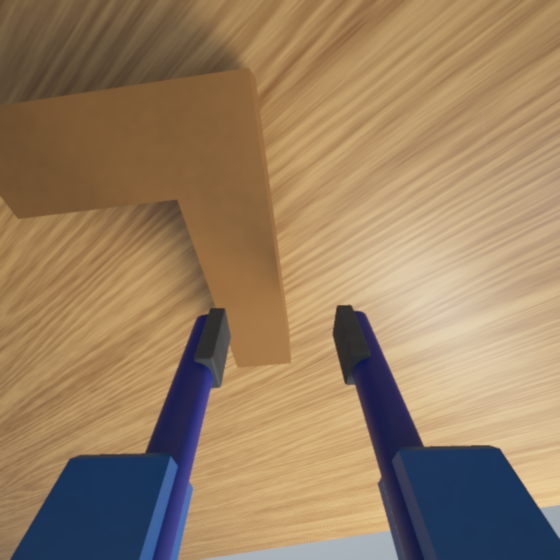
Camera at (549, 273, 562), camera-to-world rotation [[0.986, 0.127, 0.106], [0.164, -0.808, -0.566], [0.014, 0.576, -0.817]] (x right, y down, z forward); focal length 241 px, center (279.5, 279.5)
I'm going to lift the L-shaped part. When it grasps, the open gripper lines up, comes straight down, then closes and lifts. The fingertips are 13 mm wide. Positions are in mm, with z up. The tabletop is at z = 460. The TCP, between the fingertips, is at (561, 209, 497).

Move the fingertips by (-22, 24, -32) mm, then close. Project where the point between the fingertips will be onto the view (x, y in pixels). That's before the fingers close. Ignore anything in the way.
(238, 220)

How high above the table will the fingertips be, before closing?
5 mm

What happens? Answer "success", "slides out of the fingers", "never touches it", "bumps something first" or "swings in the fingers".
success
